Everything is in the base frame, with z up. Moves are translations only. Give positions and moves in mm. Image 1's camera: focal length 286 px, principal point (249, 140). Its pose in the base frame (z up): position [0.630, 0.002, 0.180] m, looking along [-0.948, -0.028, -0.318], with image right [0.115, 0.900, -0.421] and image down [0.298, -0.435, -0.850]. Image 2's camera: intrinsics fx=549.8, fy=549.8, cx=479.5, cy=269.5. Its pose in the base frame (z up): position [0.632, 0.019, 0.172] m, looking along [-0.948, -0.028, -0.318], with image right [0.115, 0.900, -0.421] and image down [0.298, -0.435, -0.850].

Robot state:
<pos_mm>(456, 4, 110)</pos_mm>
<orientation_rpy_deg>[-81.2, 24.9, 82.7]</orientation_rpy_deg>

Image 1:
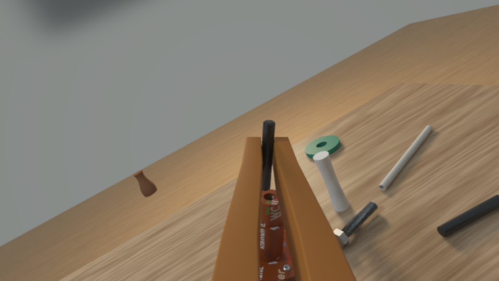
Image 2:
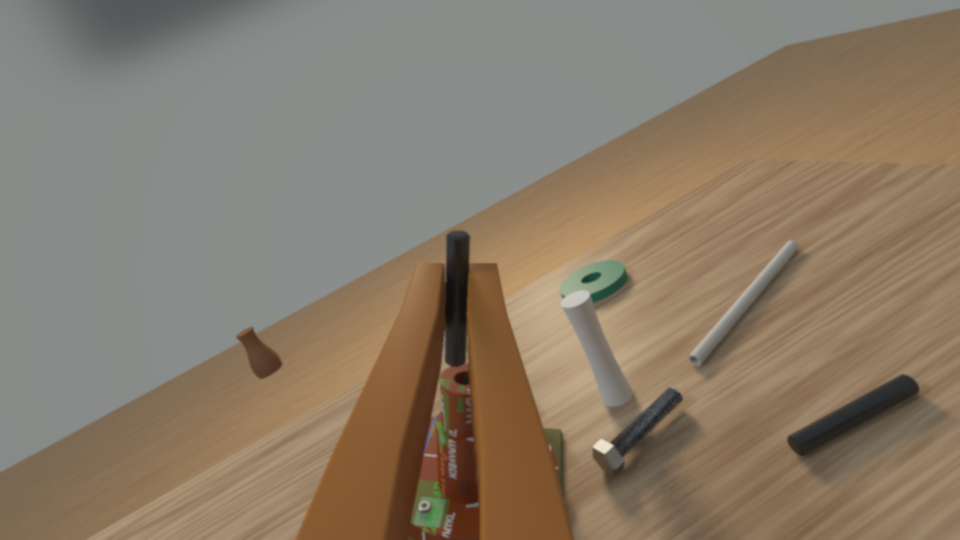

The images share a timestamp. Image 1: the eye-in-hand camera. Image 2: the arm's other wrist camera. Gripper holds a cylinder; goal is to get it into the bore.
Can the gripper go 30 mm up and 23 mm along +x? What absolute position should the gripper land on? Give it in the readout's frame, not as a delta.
(479, 4, 140)
